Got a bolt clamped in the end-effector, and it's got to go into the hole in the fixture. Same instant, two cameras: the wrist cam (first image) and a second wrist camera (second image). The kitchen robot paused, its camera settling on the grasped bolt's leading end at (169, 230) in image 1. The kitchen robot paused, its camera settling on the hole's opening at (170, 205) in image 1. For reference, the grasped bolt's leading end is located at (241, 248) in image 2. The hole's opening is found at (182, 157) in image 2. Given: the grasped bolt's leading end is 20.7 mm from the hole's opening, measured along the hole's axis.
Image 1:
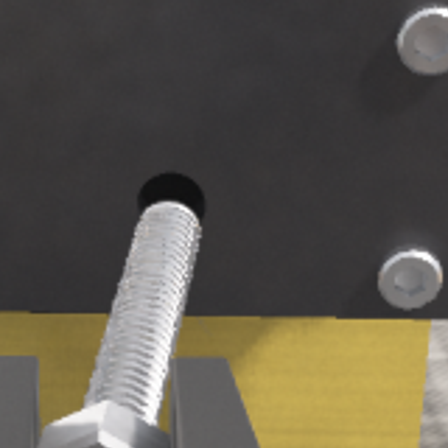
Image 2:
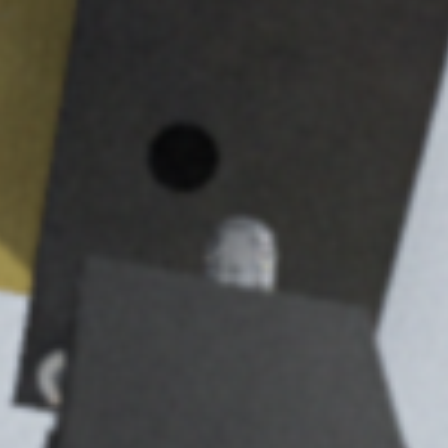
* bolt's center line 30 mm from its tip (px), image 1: (125, 395)
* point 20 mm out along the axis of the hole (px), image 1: (163, 286)
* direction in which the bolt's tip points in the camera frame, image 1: [0.15, -0.57, 0.81]
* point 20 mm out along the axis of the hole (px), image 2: (175, 229)
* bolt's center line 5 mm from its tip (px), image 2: (239, 265)
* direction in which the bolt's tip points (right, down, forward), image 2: [0.06, -0.38, 0.92]
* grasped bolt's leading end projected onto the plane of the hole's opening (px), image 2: (242, 173)
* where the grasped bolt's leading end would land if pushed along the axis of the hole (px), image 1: (176, 149)

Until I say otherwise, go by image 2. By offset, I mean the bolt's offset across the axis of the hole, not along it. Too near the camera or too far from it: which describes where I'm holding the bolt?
Too far from it.

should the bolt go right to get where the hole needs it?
no

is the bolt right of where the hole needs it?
yes

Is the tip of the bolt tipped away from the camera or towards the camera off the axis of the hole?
away

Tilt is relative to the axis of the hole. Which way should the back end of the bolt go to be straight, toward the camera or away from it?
Away from the camera, by 5°.

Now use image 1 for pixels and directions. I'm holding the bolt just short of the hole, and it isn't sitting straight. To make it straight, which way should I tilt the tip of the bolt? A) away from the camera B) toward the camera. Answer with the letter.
A
